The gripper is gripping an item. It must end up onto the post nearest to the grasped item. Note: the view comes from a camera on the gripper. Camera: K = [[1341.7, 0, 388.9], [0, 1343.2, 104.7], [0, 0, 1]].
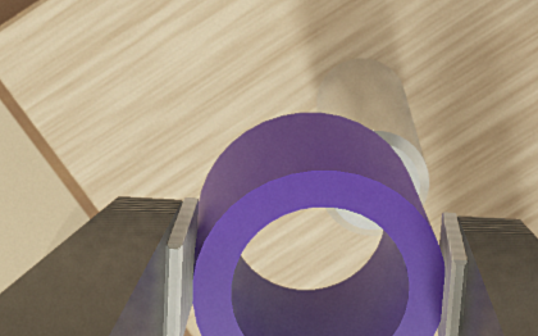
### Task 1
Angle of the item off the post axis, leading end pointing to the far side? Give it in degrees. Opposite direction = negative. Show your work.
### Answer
Leading end at (308, 217)
20 mm back along its center line: (320, 287)
If it were straight, that would be at (308, 285)
The difference has a component of 3.4 px to the far side
At about 9.63 px/mm, that's 3.4 / 9.63 = 0.4 mm
Its back end leans asin(0.4 / 20) = 1° that way, so its leading end points to the near side
Answer: -1
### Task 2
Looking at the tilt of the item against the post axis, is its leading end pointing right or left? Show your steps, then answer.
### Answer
Leading end at (308, 217)
20 mm back along its center line: (320, 287)
If it were straight, that would be at (308, 285)
The difference has a component of 11.6 px right
At about 10.31 px/mm, that's 11.6 / 10.31 = 1.1 mm
Its back end leans asin(1.1 / 20) = 3° that way, so its leading end points left
Answer: Left
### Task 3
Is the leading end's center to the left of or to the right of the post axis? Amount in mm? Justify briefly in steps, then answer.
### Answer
Leading end at (308, 217), post at (374, 186)
Gap along the axis ≈ 36.6 mm
Pushed straight on, it lands at (308, 129)
Its miss has a component of 61.4 px left
Scale that way ≈ 7.21 px/mm
Offset = 61.4 / 7.21 = 8.5 mm
Answer: Left, 8.5 mm
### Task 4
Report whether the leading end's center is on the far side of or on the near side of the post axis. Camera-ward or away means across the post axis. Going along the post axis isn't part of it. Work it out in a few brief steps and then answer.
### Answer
Leading end at (308, 217), post at (374, 186)
Gap along the axis ≈ 36.6 mm
Pushed straight on, it lands at (308, 129)
Its miss has a component of 62.2 px to the near side
Scale that way ≈ 6.91 px/mm
Offset = 62.2 / 6.91 = 9.0 mm
Answer: Near side
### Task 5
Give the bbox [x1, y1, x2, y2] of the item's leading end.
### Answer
[197, 111, 416, 319]
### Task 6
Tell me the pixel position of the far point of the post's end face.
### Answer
(377, 229)
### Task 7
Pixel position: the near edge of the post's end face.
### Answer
(371, 143)
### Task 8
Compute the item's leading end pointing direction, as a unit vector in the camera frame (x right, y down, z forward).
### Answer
[-0.12, -0.26, 0.96]
